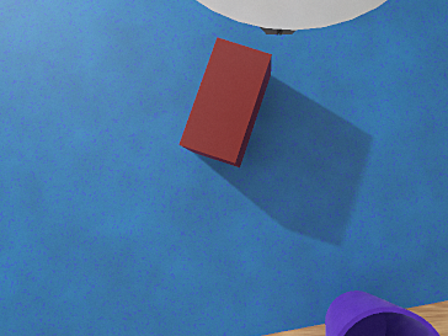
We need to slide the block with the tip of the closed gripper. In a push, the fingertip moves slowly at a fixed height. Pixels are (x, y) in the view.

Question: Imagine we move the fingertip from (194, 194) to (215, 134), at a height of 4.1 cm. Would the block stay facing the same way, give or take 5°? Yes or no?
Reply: Yes
